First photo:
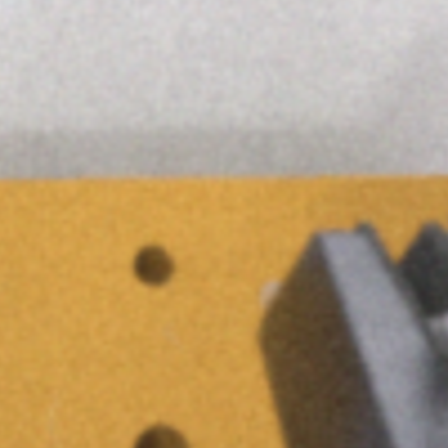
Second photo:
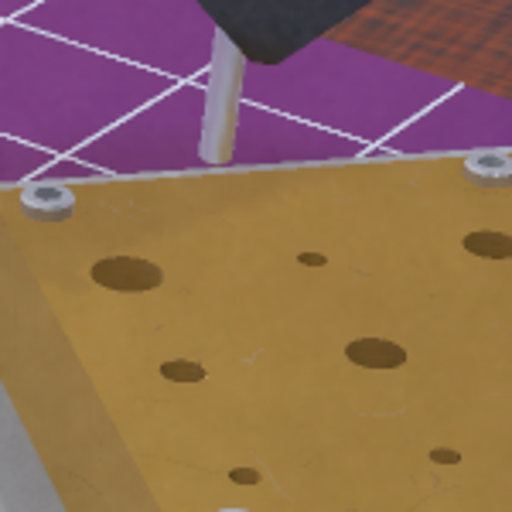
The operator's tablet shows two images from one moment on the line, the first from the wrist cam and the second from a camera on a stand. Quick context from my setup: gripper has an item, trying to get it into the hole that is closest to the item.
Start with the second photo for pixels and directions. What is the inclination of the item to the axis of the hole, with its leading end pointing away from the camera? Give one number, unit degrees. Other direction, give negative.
7
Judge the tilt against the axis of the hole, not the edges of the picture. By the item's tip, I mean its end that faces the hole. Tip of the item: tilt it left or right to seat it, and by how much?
Right by 3°
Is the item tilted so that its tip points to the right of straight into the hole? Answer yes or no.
no
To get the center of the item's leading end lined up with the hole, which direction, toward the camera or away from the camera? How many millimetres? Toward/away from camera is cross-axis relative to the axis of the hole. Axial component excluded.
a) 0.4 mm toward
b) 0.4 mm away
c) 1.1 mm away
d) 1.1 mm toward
d
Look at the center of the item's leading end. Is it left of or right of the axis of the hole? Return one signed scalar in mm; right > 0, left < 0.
1.5
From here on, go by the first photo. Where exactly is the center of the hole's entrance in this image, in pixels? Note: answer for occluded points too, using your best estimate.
(154,266)
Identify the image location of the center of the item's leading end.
(275,298)
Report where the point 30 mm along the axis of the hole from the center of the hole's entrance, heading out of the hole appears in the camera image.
(299,283)
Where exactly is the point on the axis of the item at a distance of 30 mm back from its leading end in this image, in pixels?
(429,329)
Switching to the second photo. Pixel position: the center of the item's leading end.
(215,157)
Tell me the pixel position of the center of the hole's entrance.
(183,370)
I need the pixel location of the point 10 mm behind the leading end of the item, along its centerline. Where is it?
(226,73)
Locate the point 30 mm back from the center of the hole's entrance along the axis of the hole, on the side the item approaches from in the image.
(203,112)
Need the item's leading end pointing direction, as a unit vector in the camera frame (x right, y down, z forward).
[-0.13, 0.77, 0.63]
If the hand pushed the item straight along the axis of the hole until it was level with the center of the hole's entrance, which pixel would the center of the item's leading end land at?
(198,366)
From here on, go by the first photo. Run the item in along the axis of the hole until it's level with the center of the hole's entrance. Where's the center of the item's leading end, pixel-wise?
(159,281)
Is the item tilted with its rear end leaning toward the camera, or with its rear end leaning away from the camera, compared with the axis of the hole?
toward
